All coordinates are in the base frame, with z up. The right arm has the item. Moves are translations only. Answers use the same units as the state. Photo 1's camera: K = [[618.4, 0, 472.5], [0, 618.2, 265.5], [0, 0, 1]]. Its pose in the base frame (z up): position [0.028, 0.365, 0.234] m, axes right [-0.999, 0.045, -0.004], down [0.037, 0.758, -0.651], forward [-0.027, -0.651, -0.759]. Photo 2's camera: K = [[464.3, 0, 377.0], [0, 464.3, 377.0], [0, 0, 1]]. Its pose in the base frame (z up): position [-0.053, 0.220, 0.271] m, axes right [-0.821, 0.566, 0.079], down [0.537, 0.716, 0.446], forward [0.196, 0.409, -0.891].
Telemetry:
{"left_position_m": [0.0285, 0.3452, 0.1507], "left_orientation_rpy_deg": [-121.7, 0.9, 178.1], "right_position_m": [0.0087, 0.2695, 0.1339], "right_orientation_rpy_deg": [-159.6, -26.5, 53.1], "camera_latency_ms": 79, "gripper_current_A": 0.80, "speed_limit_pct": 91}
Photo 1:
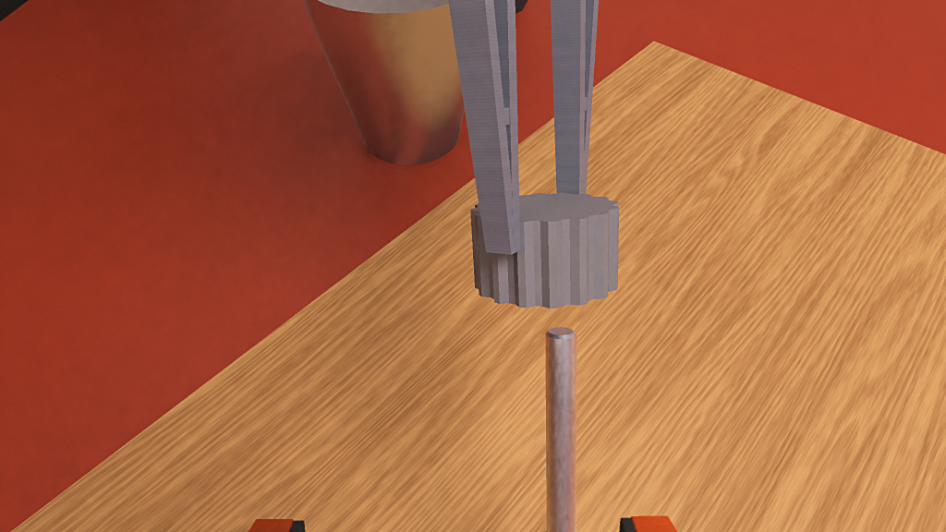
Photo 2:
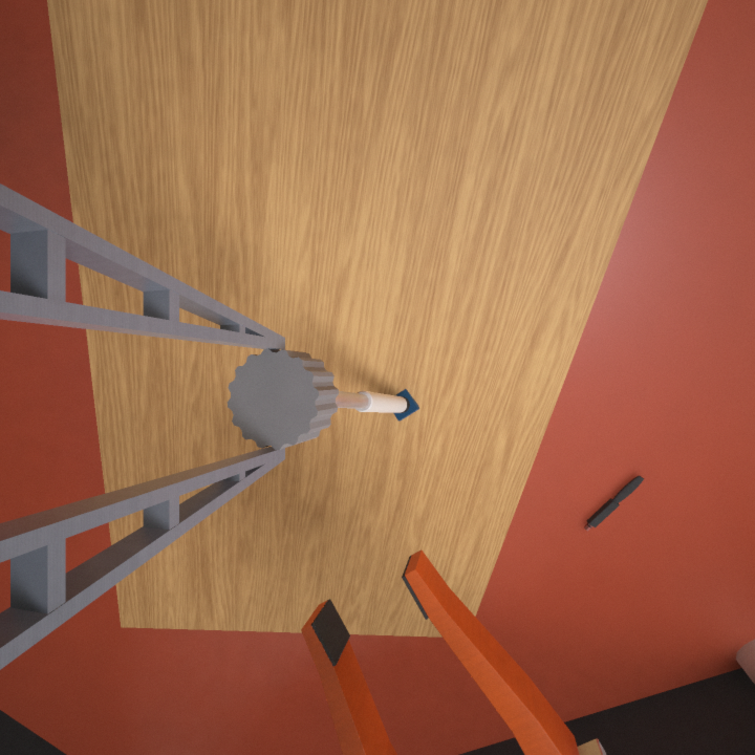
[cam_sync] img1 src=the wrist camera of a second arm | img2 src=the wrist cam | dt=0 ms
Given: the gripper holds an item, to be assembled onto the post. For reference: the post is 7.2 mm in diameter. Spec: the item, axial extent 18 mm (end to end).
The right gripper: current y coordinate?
0.2695 m
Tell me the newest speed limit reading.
91%
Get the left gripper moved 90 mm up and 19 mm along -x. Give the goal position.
[0.0095, 0.3452, 0.2407]
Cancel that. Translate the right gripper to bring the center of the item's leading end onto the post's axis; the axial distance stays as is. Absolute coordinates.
[0.0055, 0.2709, 0.1350]
